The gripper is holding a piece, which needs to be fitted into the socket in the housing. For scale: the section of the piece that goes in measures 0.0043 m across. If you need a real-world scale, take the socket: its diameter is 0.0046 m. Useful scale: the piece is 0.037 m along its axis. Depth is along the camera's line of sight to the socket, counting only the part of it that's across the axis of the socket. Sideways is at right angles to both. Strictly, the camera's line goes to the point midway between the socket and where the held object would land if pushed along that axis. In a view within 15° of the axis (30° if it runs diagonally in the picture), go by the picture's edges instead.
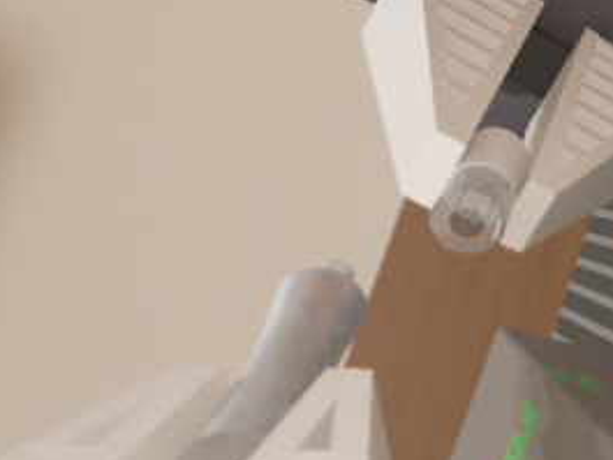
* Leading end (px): (337, 271)
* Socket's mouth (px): (467, 224)
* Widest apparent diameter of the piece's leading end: 35 px
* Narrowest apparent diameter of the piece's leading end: 27 px
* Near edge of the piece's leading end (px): (344, 259)
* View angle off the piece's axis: 33 degrees
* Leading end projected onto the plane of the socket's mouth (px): (344, 261)
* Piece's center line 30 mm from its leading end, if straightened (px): (232, 427)

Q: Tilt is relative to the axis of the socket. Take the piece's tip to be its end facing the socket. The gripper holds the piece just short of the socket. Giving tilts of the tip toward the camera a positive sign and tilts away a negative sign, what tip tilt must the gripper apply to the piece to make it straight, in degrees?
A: +4°

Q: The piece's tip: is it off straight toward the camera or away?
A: Away, by 4°.

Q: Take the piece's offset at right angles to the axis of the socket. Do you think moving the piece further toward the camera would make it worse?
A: No

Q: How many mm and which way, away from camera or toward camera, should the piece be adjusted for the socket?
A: 14 mm toward the camera.

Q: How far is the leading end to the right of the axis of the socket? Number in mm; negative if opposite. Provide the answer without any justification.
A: -11

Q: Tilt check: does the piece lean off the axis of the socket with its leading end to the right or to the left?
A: Left

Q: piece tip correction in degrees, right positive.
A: 5
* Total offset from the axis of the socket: 18 mm
